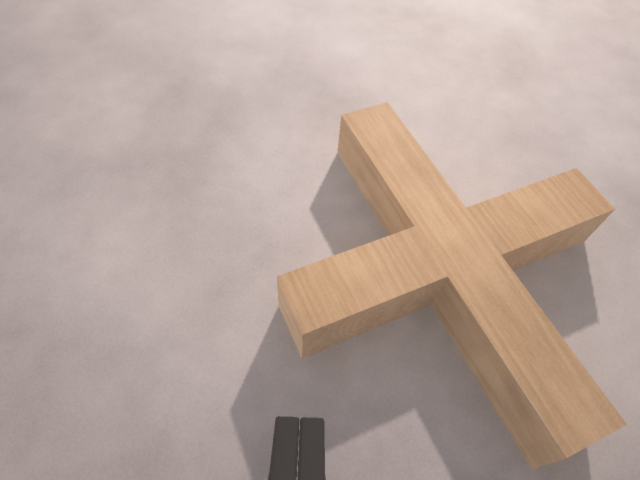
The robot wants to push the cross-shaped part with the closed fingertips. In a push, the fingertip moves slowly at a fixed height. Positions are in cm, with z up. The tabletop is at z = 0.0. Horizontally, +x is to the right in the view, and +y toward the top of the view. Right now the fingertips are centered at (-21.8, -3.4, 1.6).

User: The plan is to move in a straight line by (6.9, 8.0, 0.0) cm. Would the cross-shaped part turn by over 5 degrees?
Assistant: No

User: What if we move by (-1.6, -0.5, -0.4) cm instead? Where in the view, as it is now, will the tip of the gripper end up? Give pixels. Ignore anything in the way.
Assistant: (247, 447)

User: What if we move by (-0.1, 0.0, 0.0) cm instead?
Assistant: (296, 426)

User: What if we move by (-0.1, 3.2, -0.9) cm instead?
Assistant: (299, 337)

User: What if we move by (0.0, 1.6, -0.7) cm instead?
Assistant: (300, 380)

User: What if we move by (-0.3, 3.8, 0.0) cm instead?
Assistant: (292, 309)

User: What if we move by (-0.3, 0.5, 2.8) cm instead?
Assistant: (288, 381)
